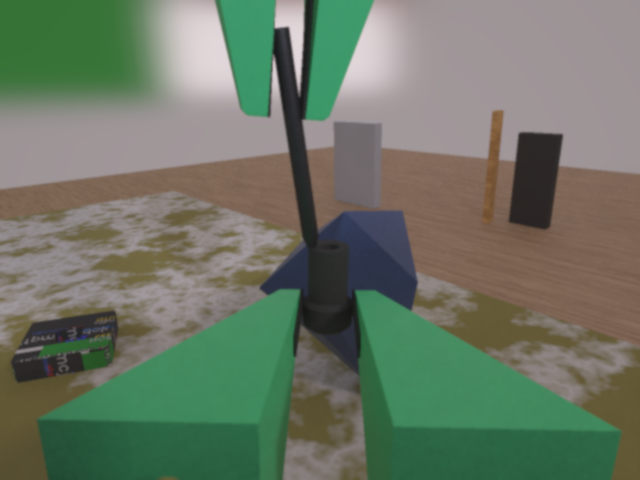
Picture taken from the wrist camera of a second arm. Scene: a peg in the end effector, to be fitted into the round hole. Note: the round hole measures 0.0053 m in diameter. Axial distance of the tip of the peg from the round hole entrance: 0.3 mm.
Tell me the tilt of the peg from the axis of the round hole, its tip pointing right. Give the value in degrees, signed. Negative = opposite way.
8.1
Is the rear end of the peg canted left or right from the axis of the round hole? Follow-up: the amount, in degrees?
Left, 8.1°
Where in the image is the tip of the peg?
x=311, y=246
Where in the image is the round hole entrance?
x=328, y=245
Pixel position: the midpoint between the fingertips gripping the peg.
x=284, y=118
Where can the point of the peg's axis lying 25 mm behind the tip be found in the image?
x=298, y=153
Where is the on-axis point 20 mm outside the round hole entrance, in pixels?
x=329, y=172
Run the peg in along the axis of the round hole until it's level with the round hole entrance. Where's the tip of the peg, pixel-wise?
x=311, y=247
